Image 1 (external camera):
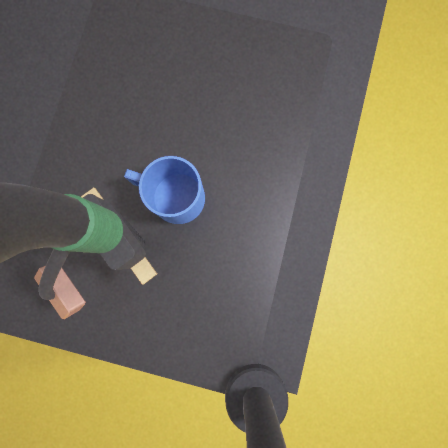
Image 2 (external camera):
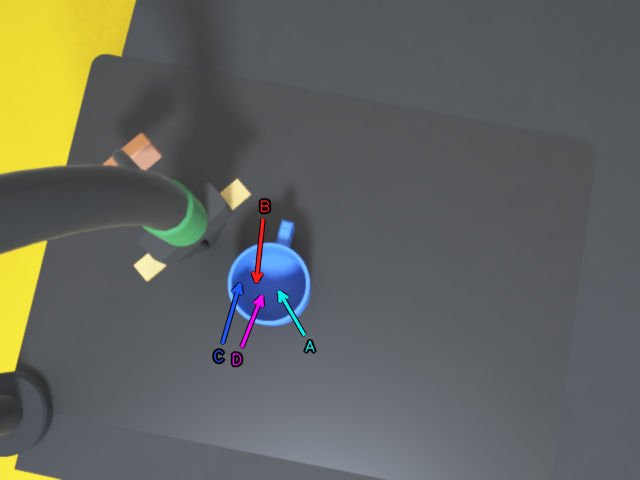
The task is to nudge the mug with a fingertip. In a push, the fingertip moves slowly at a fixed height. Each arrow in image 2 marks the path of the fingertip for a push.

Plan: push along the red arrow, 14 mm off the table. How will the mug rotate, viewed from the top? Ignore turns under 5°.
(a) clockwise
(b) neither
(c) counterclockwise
c
